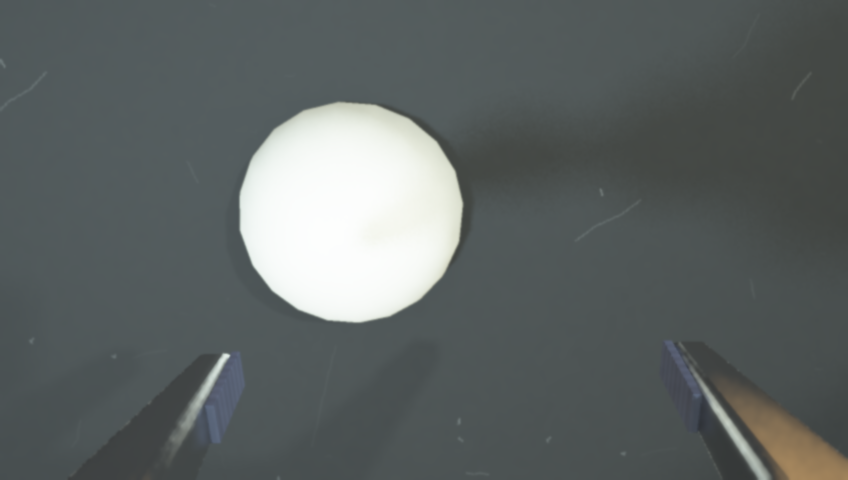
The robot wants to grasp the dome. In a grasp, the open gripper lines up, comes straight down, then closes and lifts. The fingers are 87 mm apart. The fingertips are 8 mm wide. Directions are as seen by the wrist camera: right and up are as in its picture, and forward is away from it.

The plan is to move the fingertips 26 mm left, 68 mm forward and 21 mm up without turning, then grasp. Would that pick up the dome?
No
